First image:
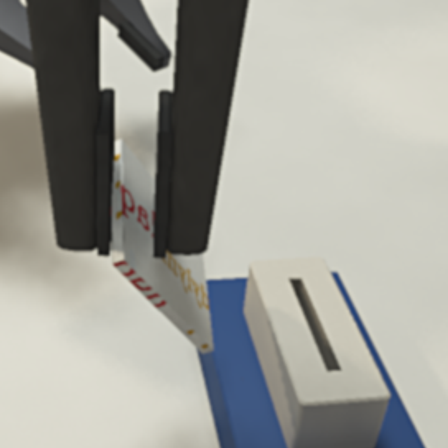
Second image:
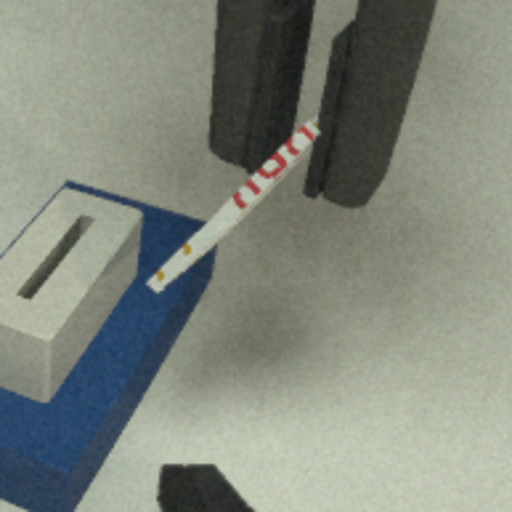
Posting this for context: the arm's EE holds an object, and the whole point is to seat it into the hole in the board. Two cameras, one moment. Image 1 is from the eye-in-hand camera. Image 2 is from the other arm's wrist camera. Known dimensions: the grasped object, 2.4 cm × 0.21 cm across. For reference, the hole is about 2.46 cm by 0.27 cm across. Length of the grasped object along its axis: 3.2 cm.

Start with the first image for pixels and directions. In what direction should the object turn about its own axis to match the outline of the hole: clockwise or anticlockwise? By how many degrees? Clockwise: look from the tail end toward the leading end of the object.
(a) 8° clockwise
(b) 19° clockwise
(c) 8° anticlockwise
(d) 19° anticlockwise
c
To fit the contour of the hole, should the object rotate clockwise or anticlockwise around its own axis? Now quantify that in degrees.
8° anticlockwise
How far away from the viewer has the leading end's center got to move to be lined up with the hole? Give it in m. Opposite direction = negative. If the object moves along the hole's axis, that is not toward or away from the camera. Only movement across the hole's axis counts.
+0.0054
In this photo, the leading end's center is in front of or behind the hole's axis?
In front
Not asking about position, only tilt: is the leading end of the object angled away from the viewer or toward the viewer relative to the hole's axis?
Away
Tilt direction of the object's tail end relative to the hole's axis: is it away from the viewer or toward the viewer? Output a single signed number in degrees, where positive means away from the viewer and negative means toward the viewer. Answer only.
-23
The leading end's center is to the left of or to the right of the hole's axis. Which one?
Left
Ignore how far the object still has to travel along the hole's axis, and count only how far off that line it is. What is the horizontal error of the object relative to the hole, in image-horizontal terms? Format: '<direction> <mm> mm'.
left 20.7 mm
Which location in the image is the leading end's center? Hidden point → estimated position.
(202, 292)
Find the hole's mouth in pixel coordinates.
(313, 321)
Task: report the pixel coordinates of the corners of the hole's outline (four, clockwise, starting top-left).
(288, 278), (301, 277), (342, 370), (327, 371)
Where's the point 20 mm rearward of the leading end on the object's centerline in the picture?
(152, 237)
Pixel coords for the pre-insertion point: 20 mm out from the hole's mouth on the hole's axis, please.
(330, 237)
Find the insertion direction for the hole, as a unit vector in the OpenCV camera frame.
[-0.02, 0.83, 0.55]
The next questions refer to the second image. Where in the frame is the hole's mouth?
(57, 254)
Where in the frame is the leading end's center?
(181, 264)
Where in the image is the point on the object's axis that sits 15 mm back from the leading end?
(247, 198)
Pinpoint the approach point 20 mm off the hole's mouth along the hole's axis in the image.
(61, 148)
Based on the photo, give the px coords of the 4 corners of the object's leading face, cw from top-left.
(146, 283), (203, 238), (211, 247), (156, 294)
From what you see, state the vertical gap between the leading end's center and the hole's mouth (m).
0.0073
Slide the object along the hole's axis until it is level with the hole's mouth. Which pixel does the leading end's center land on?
(175, 301)
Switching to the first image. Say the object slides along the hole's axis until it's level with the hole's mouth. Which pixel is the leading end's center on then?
(199, 322)
